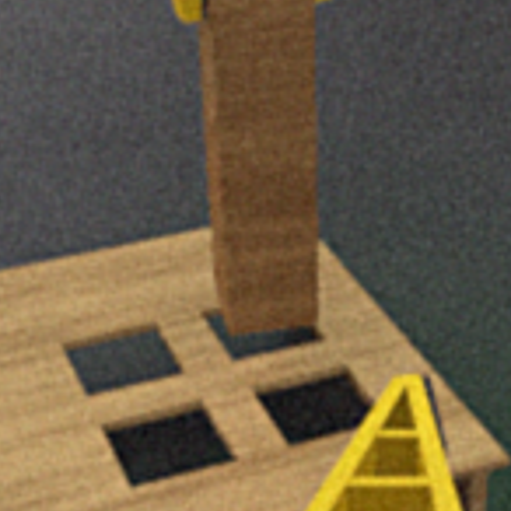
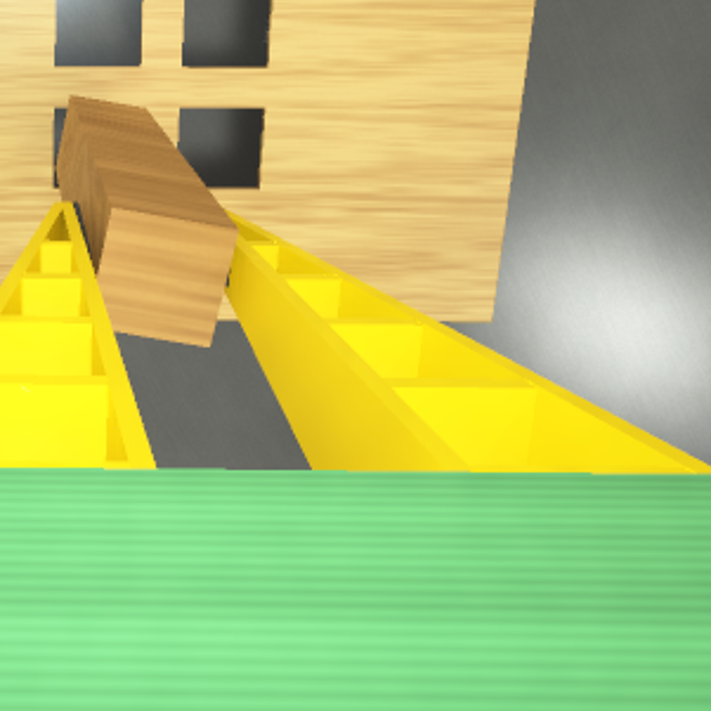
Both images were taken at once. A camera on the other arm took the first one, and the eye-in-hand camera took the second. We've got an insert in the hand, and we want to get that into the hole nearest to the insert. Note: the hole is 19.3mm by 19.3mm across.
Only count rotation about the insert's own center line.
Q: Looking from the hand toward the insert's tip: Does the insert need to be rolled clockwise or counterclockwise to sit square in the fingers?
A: Counterclockwise
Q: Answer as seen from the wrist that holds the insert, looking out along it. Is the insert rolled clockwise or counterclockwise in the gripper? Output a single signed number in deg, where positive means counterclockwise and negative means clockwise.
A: -10
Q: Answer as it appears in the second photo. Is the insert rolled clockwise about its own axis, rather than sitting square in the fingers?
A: Yes
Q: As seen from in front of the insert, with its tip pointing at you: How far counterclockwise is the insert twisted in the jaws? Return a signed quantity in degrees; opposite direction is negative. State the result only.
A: 10
